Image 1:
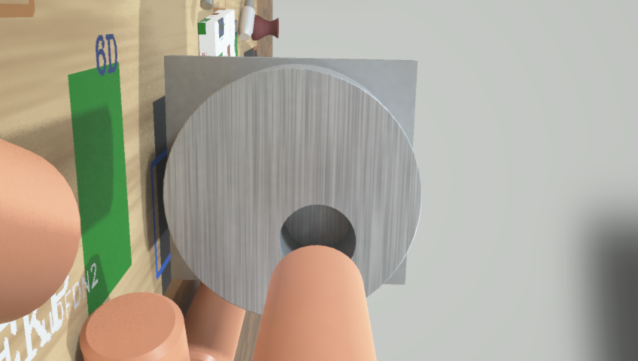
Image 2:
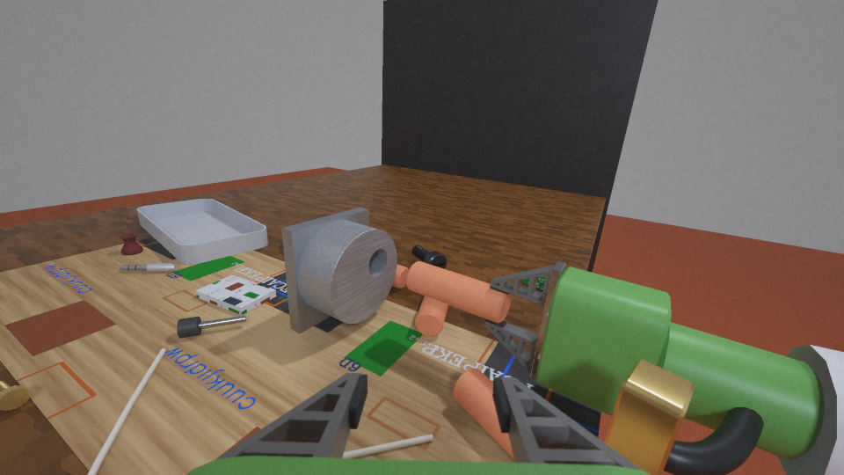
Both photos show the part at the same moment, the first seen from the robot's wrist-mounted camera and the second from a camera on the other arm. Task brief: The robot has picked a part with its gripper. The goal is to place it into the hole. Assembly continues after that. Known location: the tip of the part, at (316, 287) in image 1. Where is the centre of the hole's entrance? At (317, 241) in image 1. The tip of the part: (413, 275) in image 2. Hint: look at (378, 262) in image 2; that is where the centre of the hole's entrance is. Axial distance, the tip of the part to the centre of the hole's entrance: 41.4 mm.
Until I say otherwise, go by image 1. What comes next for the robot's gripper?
It's lined up and straight, so push it straight in.
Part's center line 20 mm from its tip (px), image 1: (315, 317)
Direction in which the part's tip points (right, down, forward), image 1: [0.01, -0.22, 0.98]
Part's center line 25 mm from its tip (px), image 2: (437, 283)
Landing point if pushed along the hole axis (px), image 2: (378, 262)
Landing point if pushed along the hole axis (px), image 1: (317, 242)

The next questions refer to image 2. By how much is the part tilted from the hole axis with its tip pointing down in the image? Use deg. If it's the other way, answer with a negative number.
0

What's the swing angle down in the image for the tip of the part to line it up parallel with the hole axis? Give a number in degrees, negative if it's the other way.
0
